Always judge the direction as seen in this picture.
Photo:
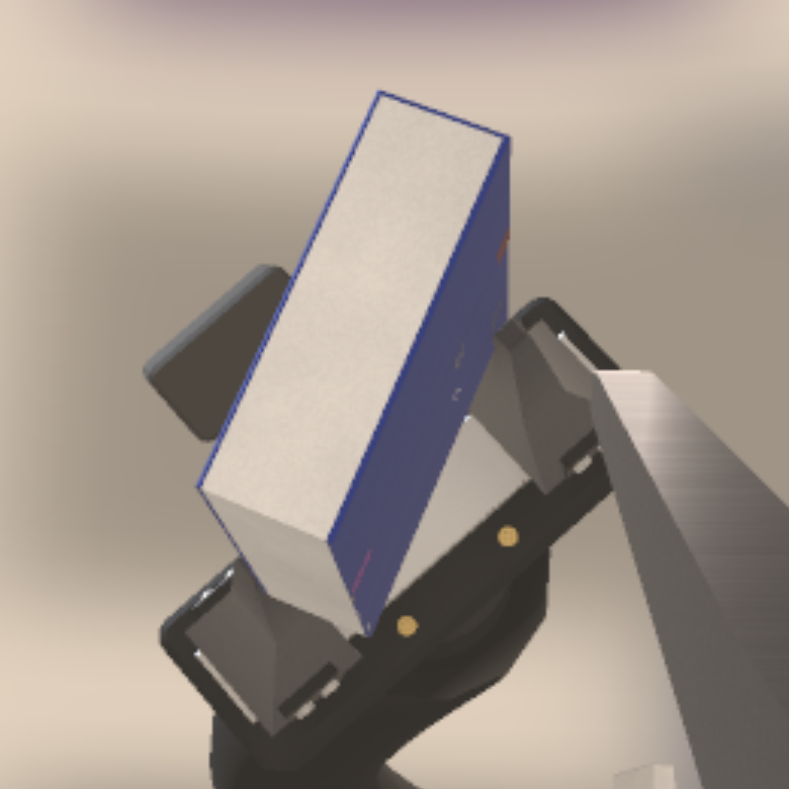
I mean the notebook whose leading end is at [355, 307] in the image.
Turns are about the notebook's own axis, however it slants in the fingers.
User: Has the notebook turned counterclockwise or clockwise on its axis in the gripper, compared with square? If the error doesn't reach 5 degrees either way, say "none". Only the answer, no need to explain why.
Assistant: counterclockwise
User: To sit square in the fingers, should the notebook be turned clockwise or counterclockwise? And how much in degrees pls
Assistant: 26 degrees clockwise
